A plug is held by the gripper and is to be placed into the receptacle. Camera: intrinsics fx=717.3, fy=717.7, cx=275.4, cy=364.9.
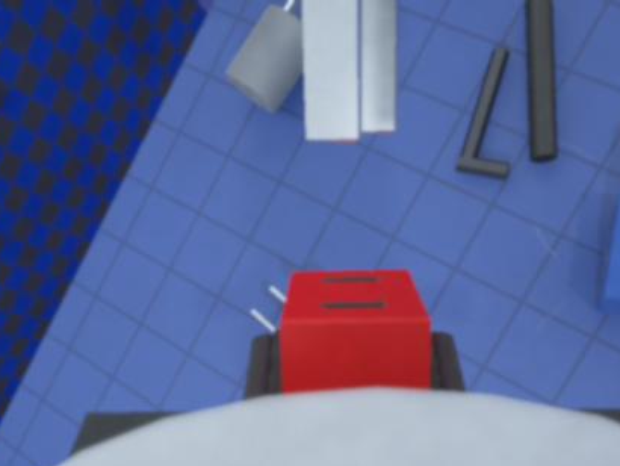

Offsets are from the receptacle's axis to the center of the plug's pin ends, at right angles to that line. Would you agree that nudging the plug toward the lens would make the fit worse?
No
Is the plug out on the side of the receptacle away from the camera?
Yes
